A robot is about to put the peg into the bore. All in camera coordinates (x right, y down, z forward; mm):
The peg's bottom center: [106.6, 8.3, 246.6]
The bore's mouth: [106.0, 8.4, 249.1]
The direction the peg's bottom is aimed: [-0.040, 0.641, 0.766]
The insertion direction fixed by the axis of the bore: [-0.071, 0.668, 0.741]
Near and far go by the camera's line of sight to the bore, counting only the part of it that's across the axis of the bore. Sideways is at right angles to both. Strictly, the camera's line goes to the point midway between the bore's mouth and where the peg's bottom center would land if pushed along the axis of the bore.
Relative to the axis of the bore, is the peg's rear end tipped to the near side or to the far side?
near side
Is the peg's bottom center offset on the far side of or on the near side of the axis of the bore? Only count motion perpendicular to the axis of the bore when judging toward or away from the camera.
near side
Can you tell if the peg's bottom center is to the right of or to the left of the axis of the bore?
right
